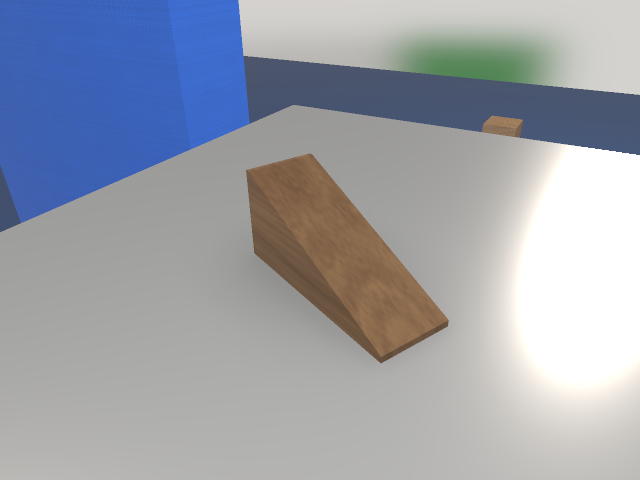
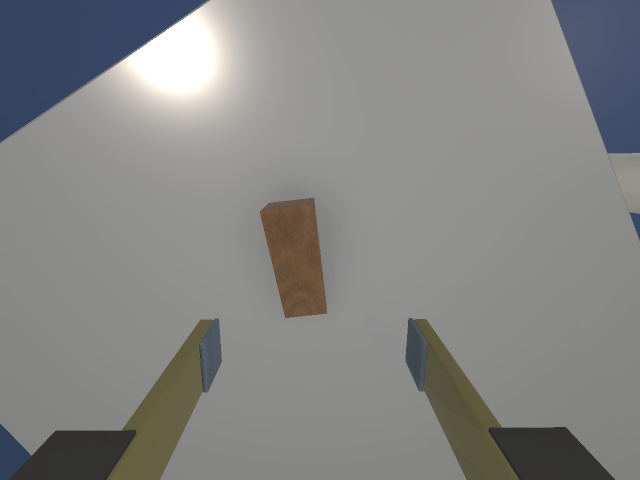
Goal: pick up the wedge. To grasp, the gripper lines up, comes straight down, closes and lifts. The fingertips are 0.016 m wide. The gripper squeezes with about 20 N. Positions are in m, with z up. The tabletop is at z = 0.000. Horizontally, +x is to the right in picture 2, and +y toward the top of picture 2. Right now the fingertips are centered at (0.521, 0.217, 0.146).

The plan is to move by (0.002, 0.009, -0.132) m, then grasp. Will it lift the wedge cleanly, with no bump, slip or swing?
No

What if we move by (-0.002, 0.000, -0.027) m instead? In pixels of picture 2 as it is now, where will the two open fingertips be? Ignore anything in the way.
(234, 305) and (384, 305)

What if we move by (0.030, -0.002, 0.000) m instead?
(315, 344) and (498, 343)
